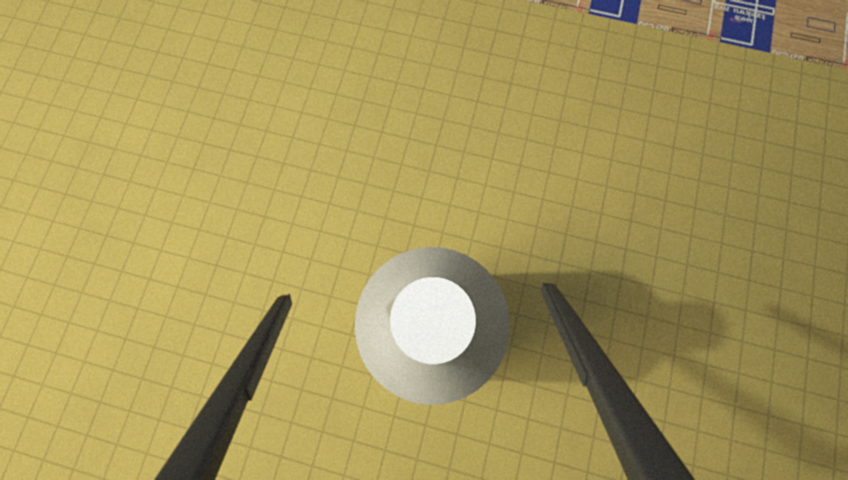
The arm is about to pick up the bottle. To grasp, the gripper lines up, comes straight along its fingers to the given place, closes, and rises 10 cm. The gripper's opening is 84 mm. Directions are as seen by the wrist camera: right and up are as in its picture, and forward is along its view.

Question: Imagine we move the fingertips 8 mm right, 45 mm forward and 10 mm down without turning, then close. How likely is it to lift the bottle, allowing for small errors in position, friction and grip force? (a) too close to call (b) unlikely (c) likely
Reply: c

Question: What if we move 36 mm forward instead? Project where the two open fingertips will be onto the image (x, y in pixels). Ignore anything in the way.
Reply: (317, 287) and (518, 278)
